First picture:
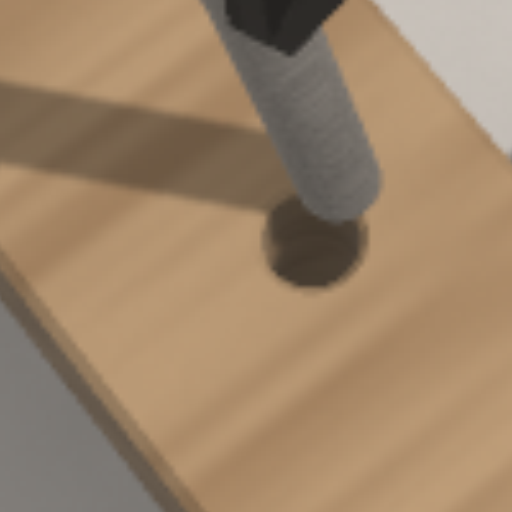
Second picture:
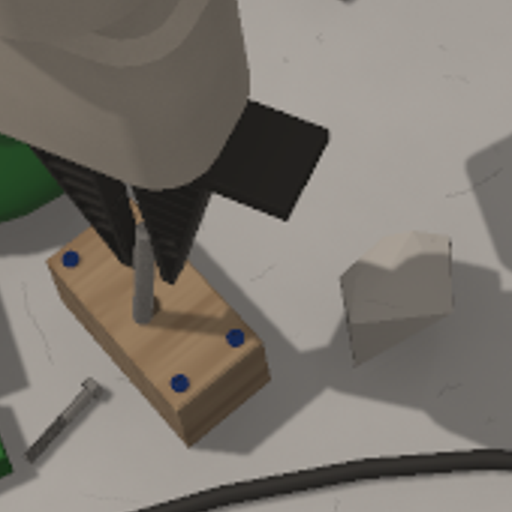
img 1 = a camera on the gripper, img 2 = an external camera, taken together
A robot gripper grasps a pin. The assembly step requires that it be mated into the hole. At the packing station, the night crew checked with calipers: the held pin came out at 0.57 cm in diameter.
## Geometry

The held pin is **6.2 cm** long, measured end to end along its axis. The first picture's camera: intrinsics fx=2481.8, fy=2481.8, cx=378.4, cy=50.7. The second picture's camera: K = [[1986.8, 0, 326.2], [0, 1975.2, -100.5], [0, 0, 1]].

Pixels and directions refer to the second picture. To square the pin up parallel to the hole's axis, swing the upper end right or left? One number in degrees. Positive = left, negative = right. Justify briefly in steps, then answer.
Tip at (142, 316)
50 mm back along its center line: (145, 247)
If it were straight, that would be at (117, 238)
The difference has a component of 23.4 px right
At about 3.79 px/mm, that's 23.4 / 3.79 = 6.2 mm
Its upper end leans asin(6.2 / 50) = 7° that way, so its tip points left
Answer: +7
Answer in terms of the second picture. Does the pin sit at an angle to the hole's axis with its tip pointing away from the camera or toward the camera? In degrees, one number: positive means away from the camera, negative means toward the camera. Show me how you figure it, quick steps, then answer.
If it were straight, the pin would be seen about 26° from end-on
It's seen about 21° from end-on
Its upper end leans 26 - 21 = 5° toward the camera, so its tip points away from the camera
Answer: +5
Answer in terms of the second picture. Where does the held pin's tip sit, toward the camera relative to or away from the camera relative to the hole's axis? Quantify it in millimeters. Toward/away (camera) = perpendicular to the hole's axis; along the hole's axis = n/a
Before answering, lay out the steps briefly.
The second picture: tip at (142, 316), hole at (149, 305)
The first picture: tip at (340, 183), hole at (310, 237)
Let g be the gap along the axis, d the offset away from the second picture's camera, and s the offset to the right in the second picture
s ≈ -2.9 mm
In the second picture it looks -2.4 mm out along the axis: 0.44 g + 0.9 d + 0.01 s = -2.4
In the first picture it looks 3.4 mm out along the axis: 0.28 g - 0.94 d - 0.18 s = 3.4
Solving: g = 0.5 mm, d = -2.9 mm
Answer: toward, 2.9 mm
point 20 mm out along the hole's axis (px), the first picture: (301, 141)
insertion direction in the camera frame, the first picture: [0.00, 0.35, 0.94]
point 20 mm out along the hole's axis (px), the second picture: (140, 275)
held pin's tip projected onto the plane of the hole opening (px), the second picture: (142, 316)
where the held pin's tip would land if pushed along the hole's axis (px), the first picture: (340, 185)
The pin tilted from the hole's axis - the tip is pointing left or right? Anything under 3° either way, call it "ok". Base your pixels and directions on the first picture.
right
